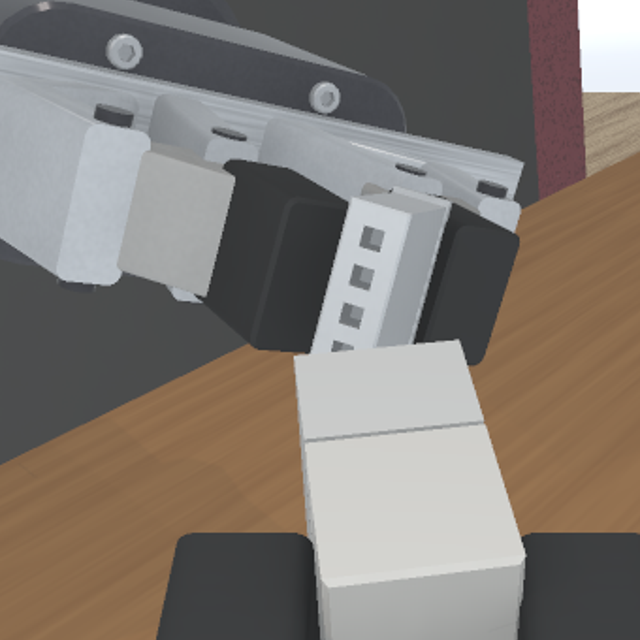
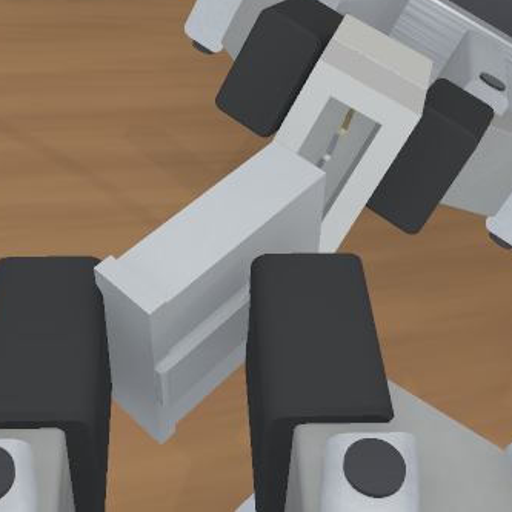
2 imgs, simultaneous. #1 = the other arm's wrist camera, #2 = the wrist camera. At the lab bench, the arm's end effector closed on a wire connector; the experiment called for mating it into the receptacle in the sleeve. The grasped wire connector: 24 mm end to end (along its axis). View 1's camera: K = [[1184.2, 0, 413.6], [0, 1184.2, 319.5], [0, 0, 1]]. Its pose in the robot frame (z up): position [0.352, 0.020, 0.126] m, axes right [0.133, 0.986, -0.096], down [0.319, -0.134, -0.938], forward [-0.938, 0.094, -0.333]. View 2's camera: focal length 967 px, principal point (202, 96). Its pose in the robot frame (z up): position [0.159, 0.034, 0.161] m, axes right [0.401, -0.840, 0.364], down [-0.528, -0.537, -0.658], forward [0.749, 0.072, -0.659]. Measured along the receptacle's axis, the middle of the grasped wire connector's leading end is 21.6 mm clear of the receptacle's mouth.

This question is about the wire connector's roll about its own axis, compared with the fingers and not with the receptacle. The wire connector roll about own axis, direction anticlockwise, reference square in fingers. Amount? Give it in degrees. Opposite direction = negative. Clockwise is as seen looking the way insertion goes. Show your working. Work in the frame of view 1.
Across its leading end, its midline runs from (332, 385) to (380, 205)
Square in the fingers, that would run from (336, 386) to (377, 204)
So it's rolled about 2° anticlockwise
Final answer: 2

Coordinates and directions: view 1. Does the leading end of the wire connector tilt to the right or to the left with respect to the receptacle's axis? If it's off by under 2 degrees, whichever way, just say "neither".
left

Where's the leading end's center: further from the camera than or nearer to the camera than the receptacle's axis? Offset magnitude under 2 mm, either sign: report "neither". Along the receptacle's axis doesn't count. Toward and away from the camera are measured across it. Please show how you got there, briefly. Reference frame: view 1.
View 1: leading end at (356, 296), receptacle at (379, 464)
View 2: leading end at (297, 220), receptacle at (317, 174)
Let g be the gap along the axis, d the offset away from view 1's camera, and s the offset to the right in view 1
s ≈ 1.0 mm
In view 1 it looks 17.7 mm out along the axis: 0.69 g - 0.72 d = 17.7
In view 2 it looks 5.4 mm out along the axis: 0.41 g + 0.88 d - 0.22 s = 5.4
Solving: g = 21.7 mm, d = -3.7 mm
Final answer: nearer

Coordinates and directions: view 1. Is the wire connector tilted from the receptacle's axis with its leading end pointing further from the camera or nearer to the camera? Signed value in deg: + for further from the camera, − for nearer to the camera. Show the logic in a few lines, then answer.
Leading end at (356, 296)
20 mm back along its center line: (395, 279)
If it were straight, that would be at (336, 200)
The difference has a component of 72.2 px further from the camera
At about 7.01 px/mm, that's 72.2 / 7.01 = 10.3 mm
Its rear end leans asin(10.3 / 20) = 31° that way, so its leading end points nearer to the camera
Final answer: -31

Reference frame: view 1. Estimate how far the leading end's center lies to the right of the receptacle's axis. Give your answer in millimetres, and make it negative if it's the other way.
1.0

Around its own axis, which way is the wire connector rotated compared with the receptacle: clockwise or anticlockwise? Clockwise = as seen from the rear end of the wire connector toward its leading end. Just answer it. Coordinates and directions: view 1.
anticlockwise

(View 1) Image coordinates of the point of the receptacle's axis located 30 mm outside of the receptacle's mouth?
(344, 282)

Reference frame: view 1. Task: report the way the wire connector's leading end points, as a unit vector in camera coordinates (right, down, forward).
[-0.19, 0.13, -0.97]

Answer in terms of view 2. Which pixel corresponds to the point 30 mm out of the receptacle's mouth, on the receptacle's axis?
(268, 288)

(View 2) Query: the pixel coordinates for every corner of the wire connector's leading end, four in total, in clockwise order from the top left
(276, 138), (328, 171), (315, 296), (270, 263)

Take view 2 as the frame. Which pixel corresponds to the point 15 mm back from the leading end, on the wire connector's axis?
(197, 304)

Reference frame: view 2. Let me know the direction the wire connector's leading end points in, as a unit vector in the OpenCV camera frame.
[0.70, -0.48, 0.53]

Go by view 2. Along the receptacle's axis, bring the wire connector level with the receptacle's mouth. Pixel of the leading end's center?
(328, 149)

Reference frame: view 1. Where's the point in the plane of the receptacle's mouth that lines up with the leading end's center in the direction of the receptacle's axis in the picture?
(384, 433)
